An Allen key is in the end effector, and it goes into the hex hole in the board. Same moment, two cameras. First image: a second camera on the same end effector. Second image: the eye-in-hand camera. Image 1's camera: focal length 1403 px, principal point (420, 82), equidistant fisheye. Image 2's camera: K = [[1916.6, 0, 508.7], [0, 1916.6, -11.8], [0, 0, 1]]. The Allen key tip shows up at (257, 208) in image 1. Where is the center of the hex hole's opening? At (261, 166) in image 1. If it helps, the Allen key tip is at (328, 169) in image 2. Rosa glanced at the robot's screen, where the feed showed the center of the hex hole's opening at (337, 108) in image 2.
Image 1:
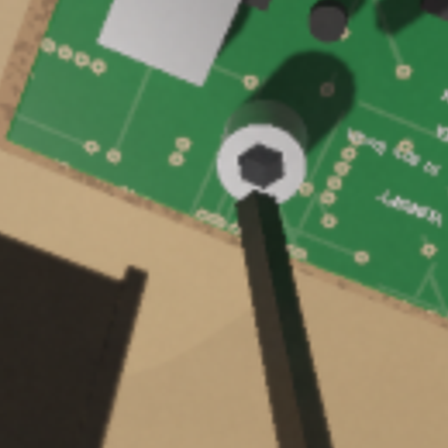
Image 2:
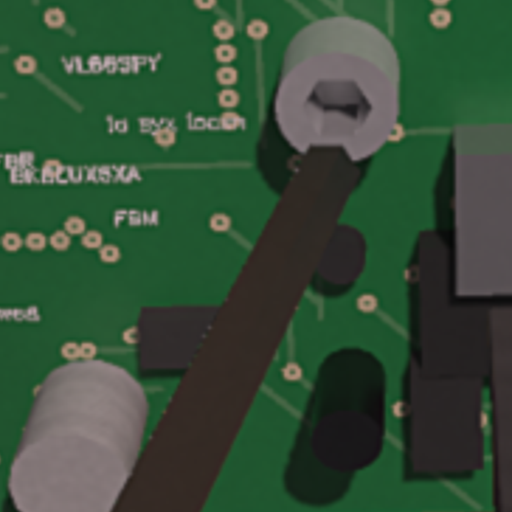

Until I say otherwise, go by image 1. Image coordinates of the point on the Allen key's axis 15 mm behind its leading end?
(280, 326)

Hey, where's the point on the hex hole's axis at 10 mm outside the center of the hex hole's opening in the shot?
(252, 224)

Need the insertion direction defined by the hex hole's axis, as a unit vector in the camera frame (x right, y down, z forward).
[-0.04, -0.36, 0.93]

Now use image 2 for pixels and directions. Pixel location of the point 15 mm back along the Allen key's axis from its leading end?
(256, 312)

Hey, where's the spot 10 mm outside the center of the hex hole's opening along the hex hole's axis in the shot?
(328, 188)

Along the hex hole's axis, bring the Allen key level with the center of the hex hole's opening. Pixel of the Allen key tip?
(335, 109)

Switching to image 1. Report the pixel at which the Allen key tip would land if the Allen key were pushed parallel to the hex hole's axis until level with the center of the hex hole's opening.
(263, 165)

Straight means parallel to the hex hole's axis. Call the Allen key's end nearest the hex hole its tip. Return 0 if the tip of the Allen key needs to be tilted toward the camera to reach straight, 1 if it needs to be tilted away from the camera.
1

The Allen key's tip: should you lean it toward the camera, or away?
away
